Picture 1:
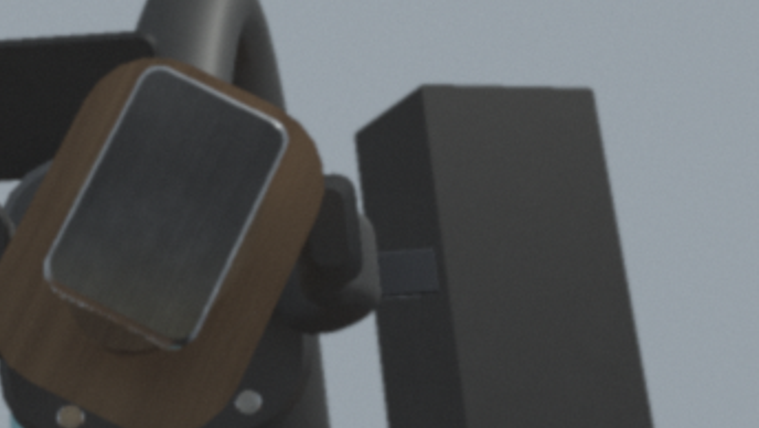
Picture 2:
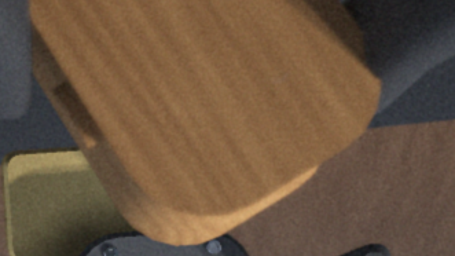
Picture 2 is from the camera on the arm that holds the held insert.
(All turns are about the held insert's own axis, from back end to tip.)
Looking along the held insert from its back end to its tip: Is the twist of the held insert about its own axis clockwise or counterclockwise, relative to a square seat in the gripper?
counterclockwise
